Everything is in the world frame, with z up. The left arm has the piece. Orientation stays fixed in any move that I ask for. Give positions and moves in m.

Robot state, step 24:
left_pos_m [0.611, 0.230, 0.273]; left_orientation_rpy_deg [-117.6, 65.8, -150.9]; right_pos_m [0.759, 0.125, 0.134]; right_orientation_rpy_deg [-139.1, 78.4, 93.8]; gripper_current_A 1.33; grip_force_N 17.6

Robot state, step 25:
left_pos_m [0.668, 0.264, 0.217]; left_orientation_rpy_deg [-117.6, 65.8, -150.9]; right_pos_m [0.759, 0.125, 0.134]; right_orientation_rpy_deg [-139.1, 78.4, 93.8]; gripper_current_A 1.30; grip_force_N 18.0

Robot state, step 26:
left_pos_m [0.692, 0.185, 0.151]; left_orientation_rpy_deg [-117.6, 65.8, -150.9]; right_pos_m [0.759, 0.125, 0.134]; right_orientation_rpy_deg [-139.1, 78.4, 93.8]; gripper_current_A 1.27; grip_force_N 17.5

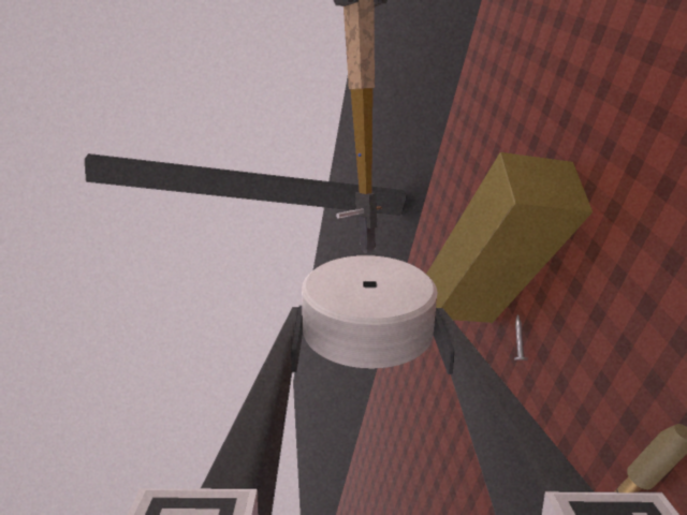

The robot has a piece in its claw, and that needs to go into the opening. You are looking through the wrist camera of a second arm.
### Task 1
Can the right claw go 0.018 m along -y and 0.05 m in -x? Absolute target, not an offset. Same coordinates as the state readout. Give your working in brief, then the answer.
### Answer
Now at [0.759, 0.125, 0.134]
Move by [-0.050, -0.018, 0.000]
x: 0.759 - 0.050 = 0.709
y: 0.125 - 0.018 = 0.107
z: 0.134 + 0.000 = 0.134
So: [0.709, 0.107, 0.134]

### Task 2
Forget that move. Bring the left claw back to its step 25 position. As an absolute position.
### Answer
[0.668, 0.264, 0.217]
